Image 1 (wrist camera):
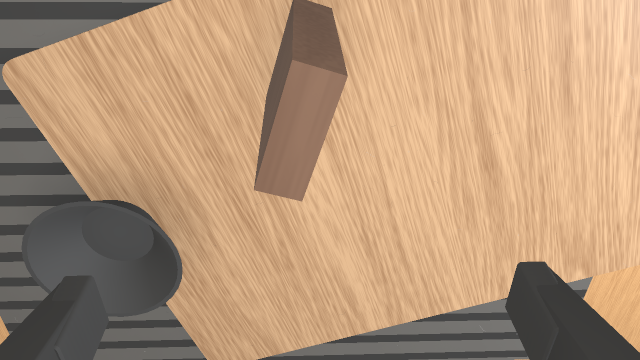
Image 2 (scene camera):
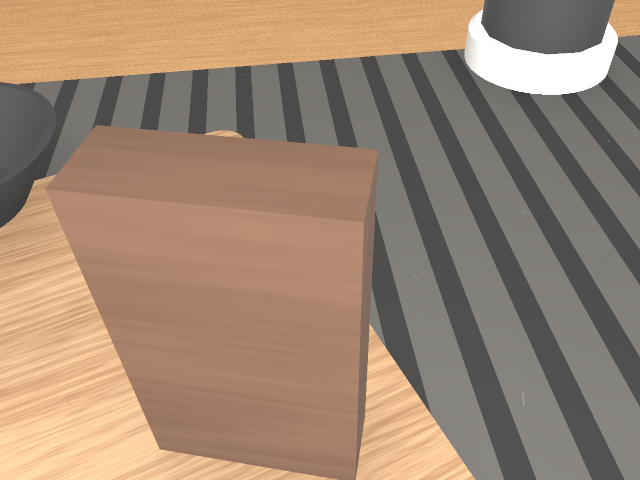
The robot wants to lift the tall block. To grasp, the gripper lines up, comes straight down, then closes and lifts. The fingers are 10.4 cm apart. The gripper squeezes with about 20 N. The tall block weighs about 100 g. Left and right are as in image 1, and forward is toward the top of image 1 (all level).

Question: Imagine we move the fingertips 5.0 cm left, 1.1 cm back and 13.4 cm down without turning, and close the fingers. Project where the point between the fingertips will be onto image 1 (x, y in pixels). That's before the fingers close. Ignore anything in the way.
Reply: (201, 111)

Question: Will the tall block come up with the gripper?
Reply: No
